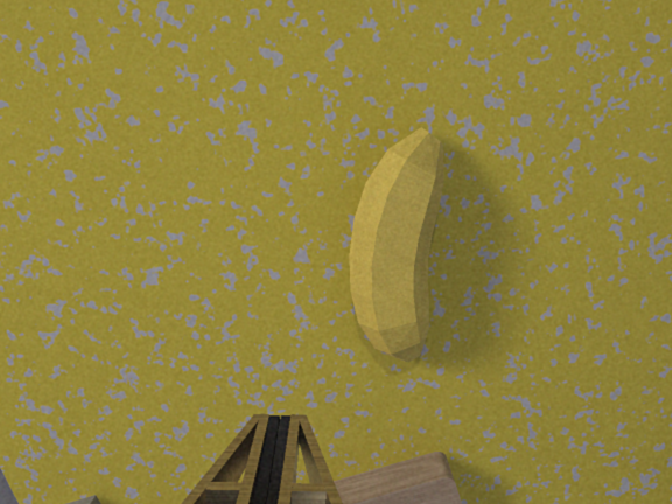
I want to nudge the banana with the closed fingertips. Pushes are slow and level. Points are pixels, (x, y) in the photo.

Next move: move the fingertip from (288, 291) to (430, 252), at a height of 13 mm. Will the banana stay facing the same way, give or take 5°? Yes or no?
No
